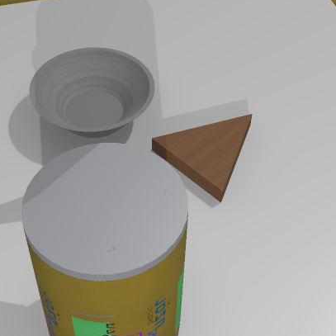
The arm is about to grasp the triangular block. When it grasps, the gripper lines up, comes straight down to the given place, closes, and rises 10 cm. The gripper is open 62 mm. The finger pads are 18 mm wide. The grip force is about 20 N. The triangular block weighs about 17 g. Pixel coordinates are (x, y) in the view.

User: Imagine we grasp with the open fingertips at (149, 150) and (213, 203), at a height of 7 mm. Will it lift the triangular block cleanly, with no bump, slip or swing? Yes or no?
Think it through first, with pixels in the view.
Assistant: Way in: a finger hits the triangular block at (158, 139).
Answer: No
